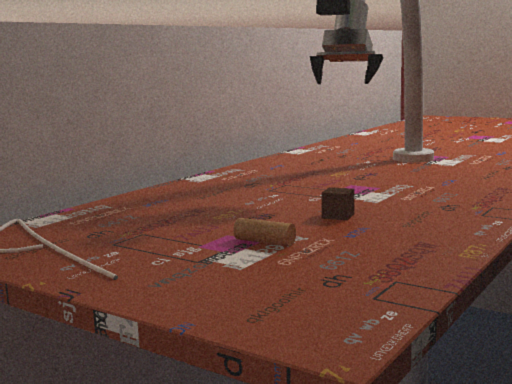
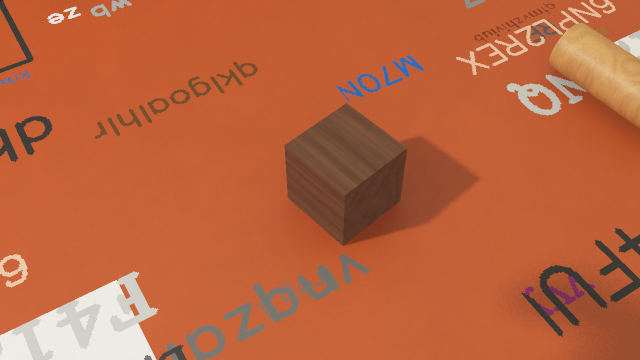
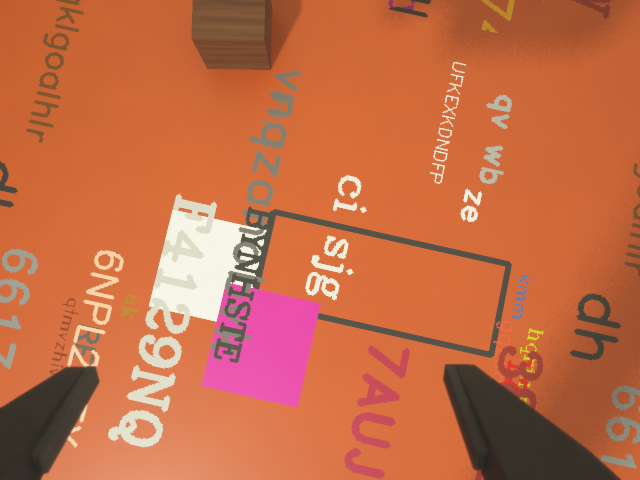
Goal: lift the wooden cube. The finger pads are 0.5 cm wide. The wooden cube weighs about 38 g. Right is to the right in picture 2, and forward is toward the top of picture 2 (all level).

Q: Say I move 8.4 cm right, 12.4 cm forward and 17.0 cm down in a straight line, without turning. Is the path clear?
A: Yes
